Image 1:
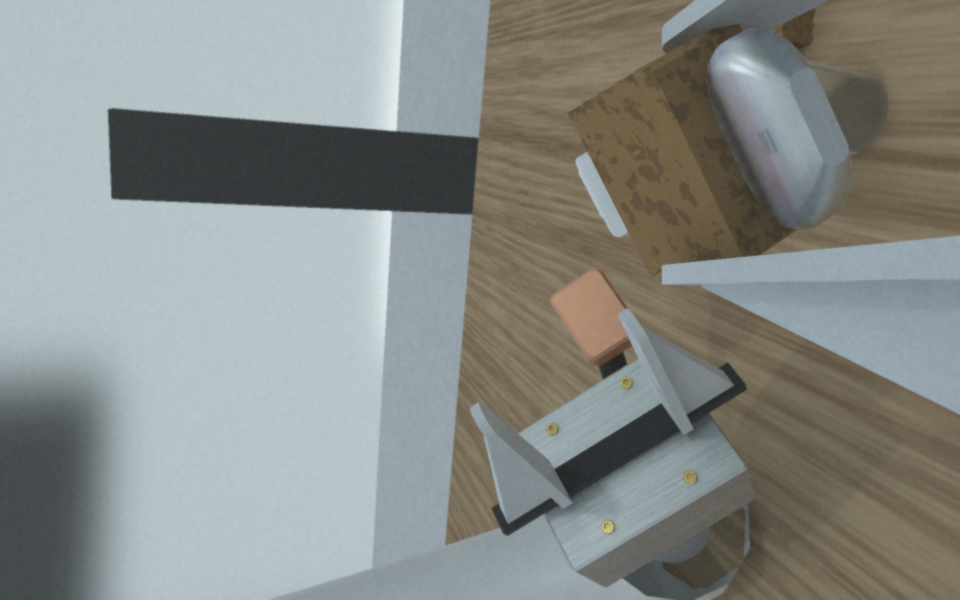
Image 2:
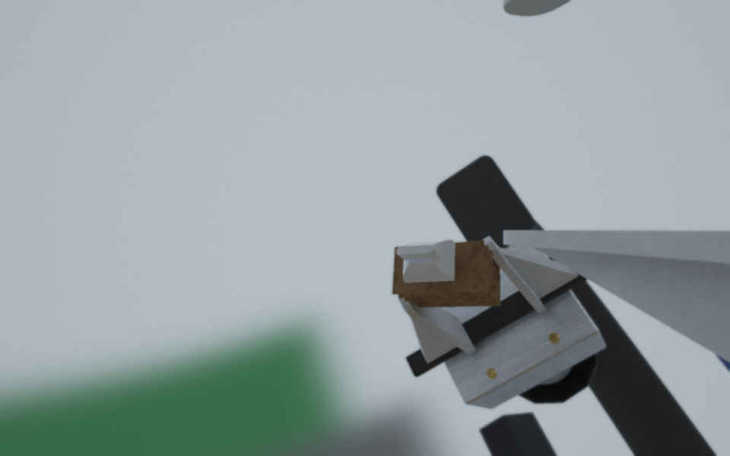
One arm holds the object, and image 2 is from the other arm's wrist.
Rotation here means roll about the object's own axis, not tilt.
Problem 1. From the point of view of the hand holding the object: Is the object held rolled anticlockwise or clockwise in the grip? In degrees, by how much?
Anticlockwise, 30°
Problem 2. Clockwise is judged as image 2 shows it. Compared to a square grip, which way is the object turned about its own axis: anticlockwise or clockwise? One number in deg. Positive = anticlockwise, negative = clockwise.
-30
